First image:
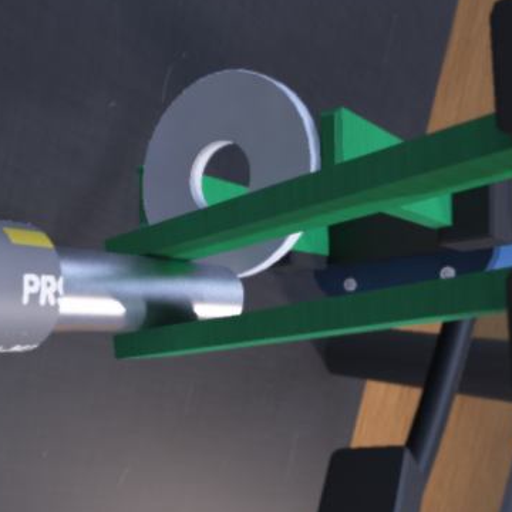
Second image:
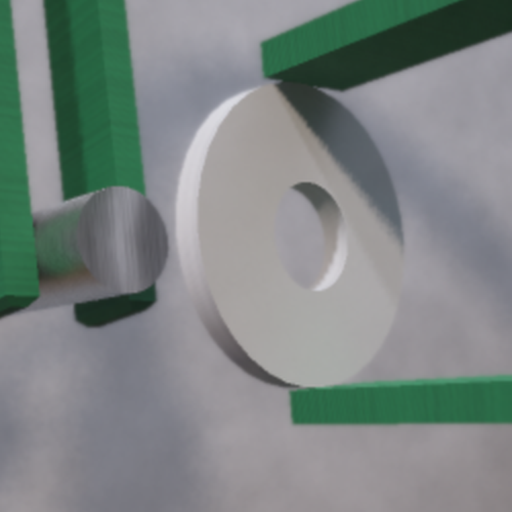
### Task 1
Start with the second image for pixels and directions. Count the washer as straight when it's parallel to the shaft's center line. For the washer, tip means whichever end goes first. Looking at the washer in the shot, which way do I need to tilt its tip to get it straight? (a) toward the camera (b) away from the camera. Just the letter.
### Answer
b
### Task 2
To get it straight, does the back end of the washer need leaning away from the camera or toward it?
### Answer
Toward the camera
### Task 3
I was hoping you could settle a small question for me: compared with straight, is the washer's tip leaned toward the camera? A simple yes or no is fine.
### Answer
Yes
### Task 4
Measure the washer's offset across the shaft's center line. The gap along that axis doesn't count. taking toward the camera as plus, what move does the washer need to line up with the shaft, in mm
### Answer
+26.5 mm
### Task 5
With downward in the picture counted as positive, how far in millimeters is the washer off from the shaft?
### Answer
+5.3 mm
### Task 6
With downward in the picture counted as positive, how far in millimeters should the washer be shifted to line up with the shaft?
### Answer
-5.3 mm
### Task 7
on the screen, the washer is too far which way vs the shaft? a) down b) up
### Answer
a
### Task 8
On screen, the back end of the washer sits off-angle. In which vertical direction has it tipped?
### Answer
Down
